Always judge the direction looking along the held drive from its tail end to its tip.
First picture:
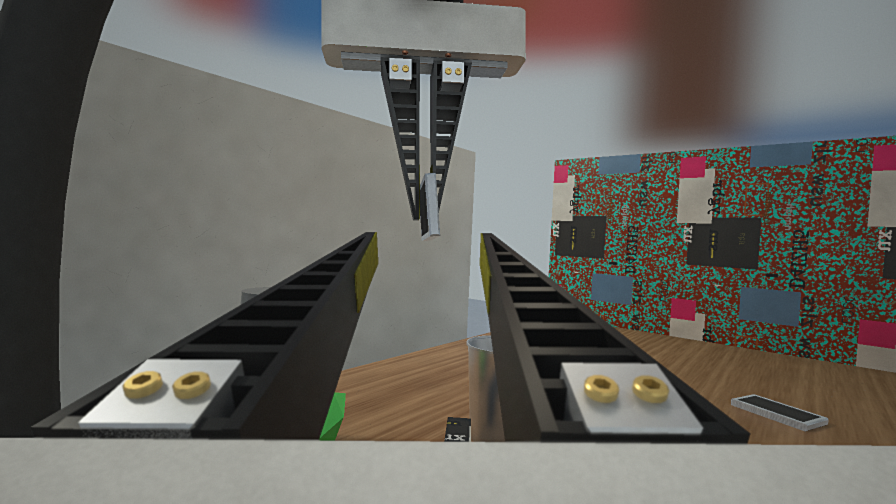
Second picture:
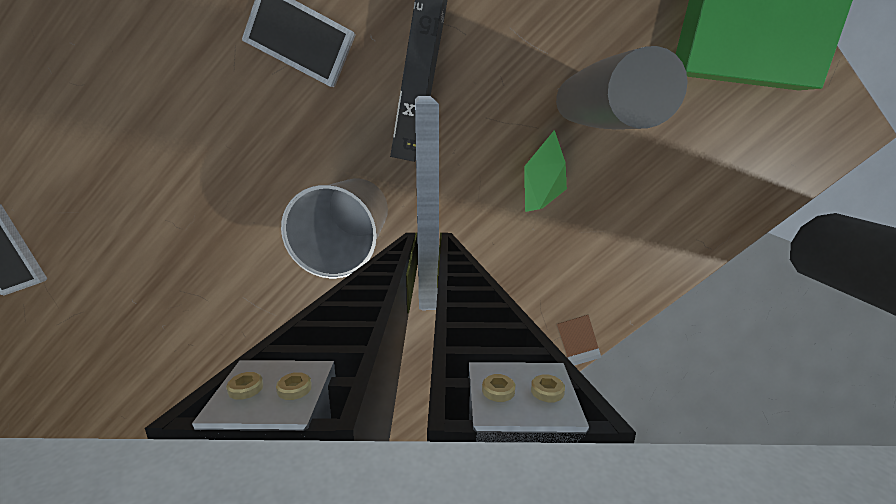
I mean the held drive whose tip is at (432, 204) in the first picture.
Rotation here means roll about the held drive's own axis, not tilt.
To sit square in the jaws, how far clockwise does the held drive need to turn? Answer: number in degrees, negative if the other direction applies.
-4
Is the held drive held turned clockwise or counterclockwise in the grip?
clockwise
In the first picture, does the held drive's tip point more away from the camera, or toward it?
toward
